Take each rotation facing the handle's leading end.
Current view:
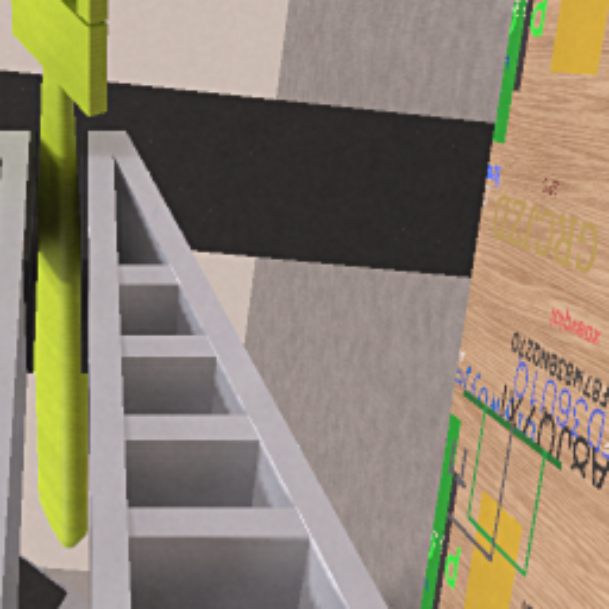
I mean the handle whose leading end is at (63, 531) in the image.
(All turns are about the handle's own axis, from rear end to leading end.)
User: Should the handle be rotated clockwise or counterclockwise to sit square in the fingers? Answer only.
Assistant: counterclockwise

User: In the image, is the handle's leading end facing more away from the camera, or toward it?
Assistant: away
